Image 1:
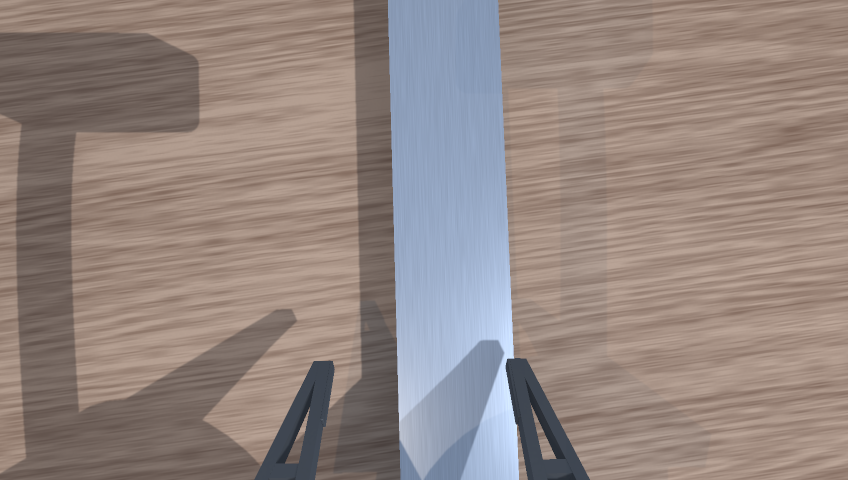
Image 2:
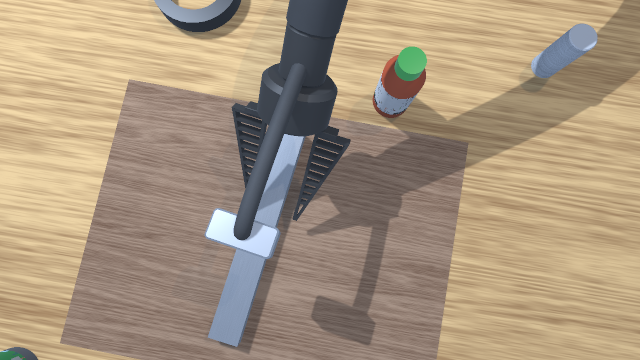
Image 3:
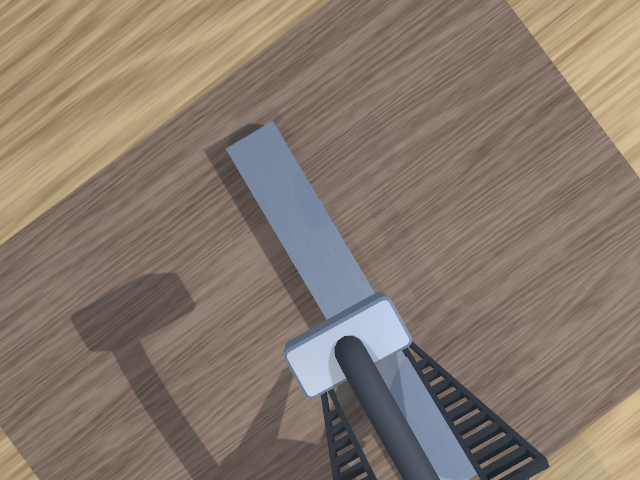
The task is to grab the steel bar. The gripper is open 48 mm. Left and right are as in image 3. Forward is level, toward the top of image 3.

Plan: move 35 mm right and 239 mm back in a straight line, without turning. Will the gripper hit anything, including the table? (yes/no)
yes
